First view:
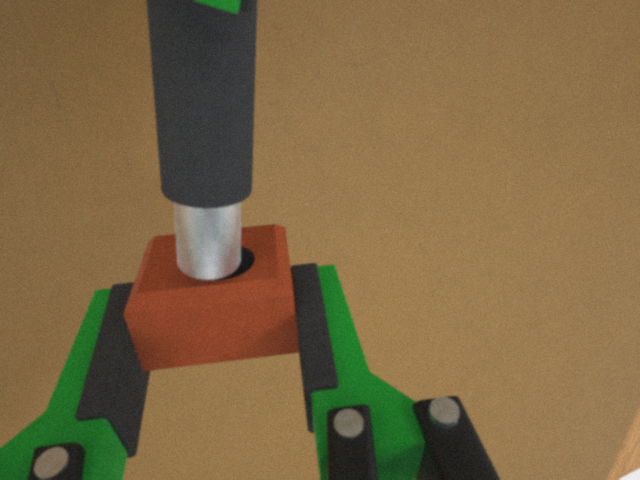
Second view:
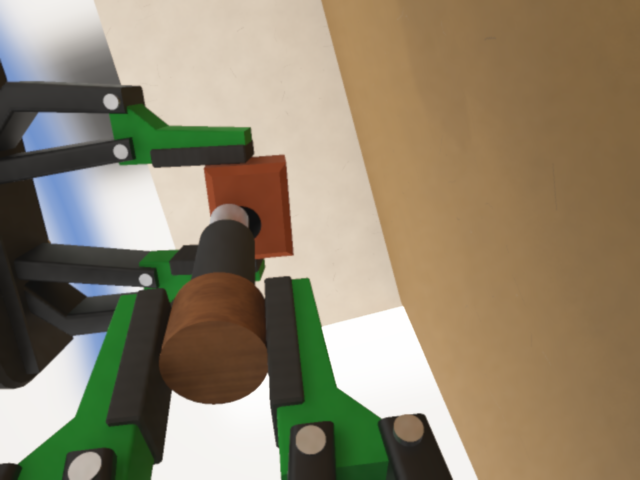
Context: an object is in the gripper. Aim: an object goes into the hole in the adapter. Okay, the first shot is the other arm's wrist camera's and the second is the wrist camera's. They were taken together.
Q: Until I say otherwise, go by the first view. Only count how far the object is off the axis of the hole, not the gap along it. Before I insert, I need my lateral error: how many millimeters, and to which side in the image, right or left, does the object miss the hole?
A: 2.9 mm, left

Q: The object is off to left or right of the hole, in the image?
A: Left

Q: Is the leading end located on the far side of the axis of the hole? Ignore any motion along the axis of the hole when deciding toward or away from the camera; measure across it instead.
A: no

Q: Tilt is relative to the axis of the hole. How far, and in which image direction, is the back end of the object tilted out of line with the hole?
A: 8° to the right

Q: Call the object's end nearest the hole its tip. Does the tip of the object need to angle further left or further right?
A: Further right
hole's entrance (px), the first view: [224, 261]
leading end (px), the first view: [209, 262]
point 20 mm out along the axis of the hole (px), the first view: [207, 170]
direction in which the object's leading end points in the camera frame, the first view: [-0.10, 0.86, 0.51]
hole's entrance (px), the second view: [242, 224]
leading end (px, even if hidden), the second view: [229, 220]
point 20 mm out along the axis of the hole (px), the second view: [238, 245]
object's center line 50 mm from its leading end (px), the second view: [220, 316]
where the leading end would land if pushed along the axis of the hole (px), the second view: [230, 218]
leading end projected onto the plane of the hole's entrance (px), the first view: [211, 273]
